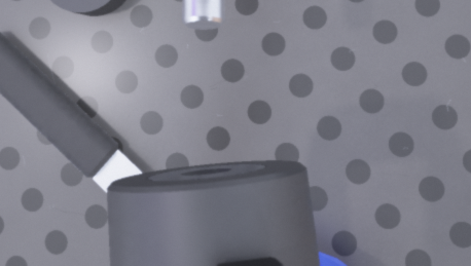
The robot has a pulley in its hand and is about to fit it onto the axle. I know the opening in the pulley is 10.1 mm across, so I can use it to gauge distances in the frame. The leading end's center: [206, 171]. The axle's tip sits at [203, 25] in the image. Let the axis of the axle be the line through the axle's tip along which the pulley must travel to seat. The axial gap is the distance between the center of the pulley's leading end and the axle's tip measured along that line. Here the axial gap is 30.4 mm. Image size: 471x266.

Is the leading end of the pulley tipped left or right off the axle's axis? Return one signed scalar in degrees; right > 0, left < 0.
-5
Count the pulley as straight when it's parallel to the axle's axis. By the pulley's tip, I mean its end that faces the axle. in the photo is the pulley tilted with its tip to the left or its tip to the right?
left
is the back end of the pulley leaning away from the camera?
yes
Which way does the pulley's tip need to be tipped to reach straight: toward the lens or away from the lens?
Away from the lens, by 3°.
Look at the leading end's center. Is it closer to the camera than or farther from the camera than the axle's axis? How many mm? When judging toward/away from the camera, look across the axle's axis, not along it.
closer, 2.3 mm
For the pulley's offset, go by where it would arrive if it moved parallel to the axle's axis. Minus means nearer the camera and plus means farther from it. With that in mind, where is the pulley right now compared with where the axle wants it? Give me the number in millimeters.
-2.3 mm
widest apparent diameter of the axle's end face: 36 px
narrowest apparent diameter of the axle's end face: 9 px
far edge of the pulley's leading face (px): [206, 164]
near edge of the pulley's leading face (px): [207, 183]
